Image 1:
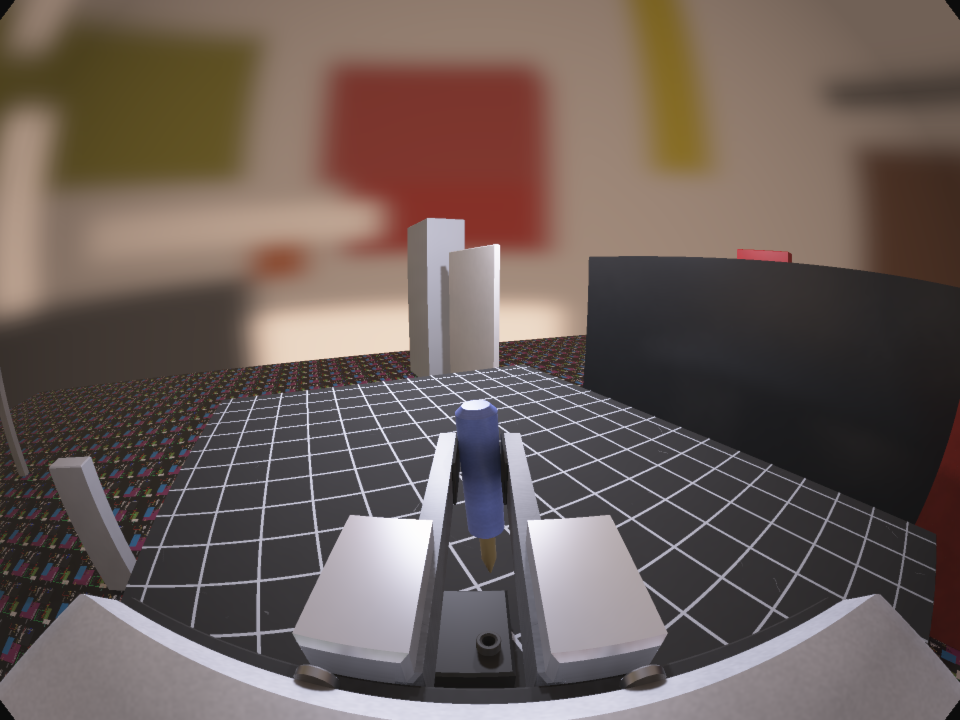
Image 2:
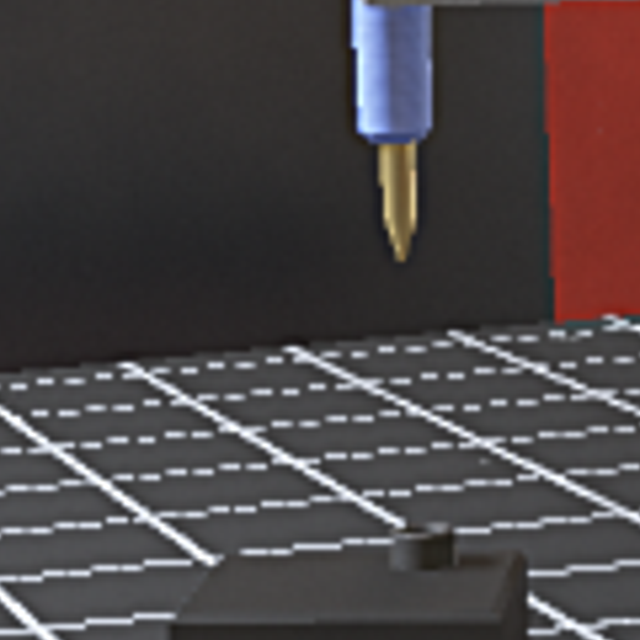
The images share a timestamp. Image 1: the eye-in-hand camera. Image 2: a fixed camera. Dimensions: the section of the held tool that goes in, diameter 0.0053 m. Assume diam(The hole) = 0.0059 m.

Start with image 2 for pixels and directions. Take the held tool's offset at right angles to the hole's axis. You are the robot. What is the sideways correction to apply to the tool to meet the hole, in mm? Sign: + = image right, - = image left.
+2 mm

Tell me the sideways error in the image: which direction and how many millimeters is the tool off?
Left, 2 mm

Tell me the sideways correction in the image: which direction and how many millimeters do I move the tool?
Right, 2 mm

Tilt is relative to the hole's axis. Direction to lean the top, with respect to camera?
Away from the camera.
